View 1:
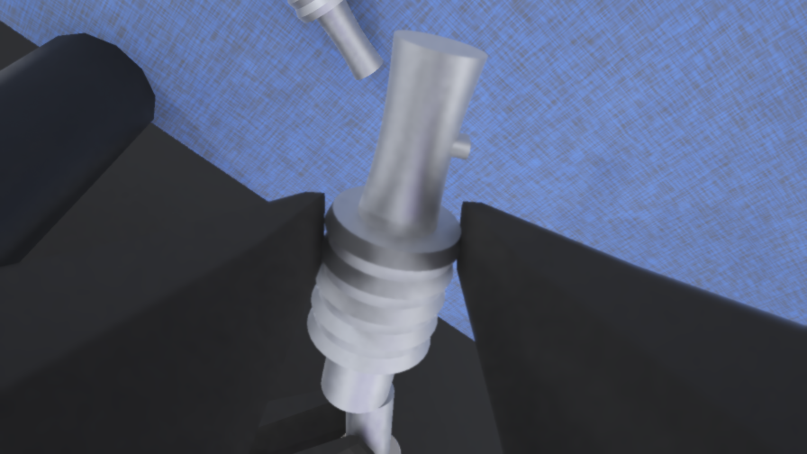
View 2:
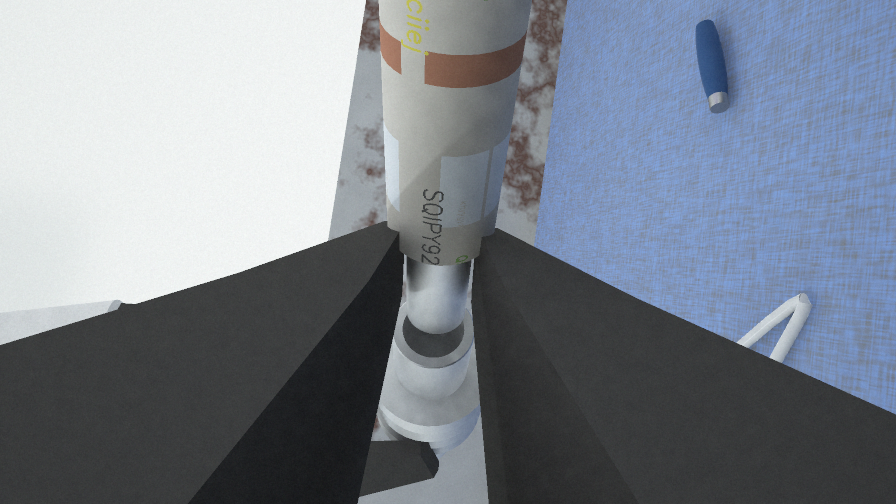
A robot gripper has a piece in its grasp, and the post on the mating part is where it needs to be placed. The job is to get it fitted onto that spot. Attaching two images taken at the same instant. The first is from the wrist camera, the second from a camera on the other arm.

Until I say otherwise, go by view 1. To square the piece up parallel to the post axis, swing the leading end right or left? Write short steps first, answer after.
Leading end at [355, 385]
50 mm back along its center line: [389, 248]
If it were straight, that would be at [358, 243]
The difference has a component of 31.4 px right
At about 3.96 px/mm, that's 31.4 / 3.96 = 7.9 mm
Its rear end leans asin(7.9 / 50) = 9° that way, so its leading end points left
Answer: Right

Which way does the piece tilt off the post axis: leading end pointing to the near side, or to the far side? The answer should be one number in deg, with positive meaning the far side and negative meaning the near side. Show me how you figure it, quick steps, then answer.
If it were straight, the piece would be seen about 43° from end-on
It's seen about 43° from end-on
Its rear end leans 43 - 43 = 0°
Answer: 0

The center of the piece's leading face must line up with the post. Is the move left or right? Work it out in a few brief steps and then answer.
Leading end at [355, 385], post at [370, 389]
Gap along the axis ≈ 1.7 mm
Pushed straight on, it lands at [355, 389]
Its miss has a component of 15.2 px left
Scale that way ≈ 3.31 px/mm
Offset = 15.2 / 3.31 = 4.6 mm
Answer: Right

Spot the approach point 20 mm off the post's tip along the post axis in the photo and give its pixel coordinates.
[372, 339]

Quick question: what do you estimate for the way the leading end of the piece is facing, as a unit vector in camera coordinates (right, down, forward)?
[-0.22, 0.85, 0.48]

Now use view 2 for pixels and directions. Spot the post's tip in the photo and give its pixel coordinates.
[435, 309]

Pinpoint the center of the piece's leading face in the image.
[433, 328]

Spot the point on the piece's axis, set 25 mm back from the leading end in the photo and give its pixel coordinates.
[430, 366]

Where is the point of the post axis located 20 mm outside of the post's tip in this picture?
[433, 352]

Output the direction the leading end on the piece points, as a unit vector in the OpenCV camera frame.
[0.05, -0.54, -0.84]

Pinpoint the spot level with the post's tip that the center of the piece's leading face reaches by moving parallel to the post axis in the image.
[433, 324]

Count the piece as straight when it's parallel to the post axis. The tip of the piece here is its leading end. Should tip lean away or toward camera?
away

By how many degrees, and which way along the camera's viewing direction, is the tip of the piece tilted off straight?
9° toward the camera
